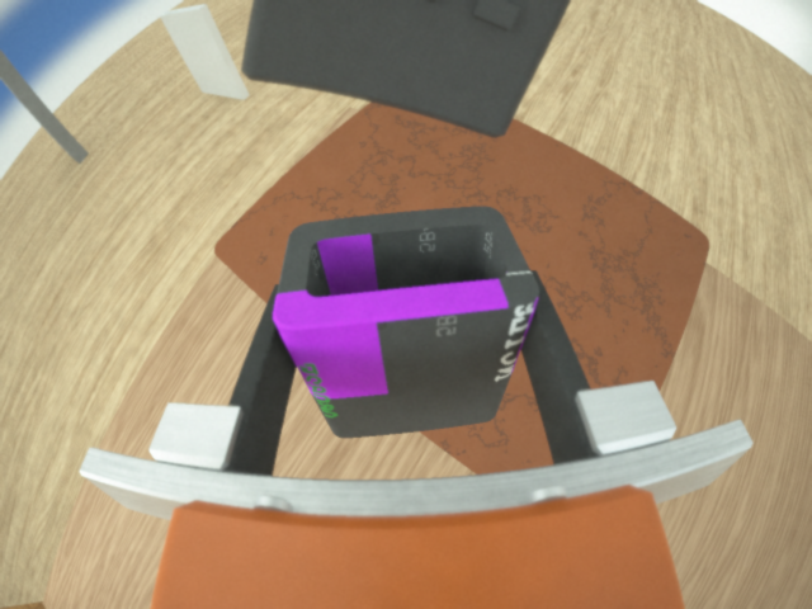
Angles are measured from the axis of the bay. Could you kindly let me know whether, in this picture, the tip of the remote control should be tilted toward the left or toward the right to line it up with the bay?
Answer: The tip should be tilted toward the right.
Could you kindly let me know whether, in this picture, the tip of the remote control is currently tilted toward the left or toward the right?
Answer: The tip is tilted toward the left.
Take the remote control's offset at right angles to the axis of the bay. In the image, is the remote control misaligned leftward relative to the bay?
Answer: Yes
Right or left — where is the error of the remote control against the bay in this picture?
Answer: Left
